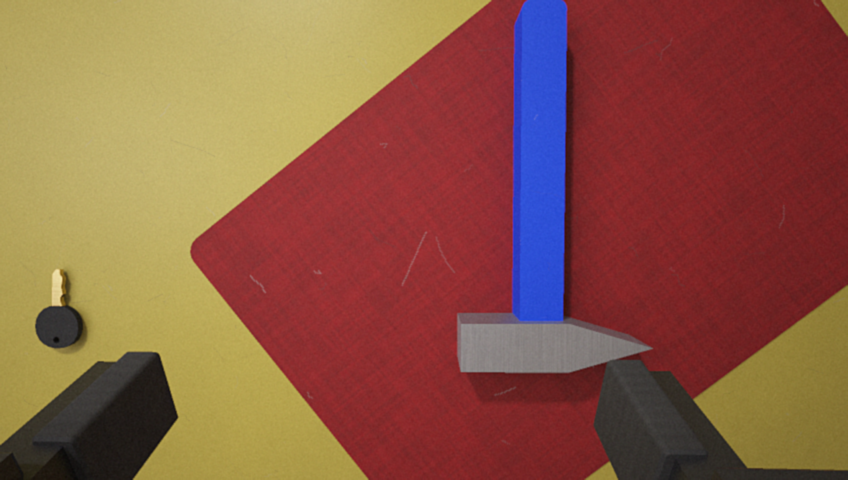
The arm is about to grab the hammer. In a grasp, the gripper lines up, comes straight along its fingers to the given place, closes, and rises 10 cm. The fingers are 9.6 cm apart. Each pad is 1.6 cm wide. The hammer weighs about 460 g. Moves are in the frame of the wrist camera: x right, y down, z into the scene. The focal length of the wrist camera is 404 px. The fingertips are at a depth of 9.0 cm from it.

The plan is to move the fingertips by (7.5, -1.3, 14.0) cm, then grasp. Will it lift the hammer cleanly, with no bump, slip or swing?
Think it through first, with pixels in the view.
Open fingertips: (455, 274) and (624, 276)
Their height above the table: 0.7 cm
Way in: clear.
The fingers overlap it by 1.6 cm from their tips.
Width at the pads: 2.3 cm
Once gripped, the pads press on it head-on.
Weight: about 460 g
Center of mass: (532, 323)
The pads can hold that.
Answer: Yes.
